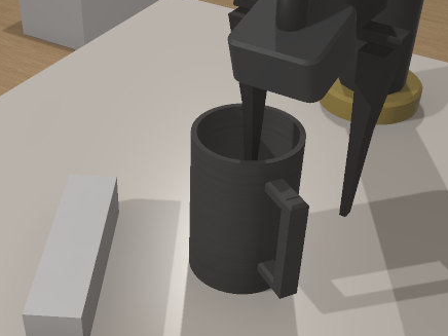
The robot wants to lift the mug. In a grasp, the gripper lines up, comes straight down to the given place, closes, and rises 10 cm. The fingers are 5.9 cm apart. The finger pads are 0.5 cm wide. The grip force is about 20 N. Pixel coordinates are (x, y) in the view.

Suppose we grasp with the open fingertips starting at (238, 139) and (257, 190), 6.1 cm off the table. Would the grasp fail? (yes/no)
no
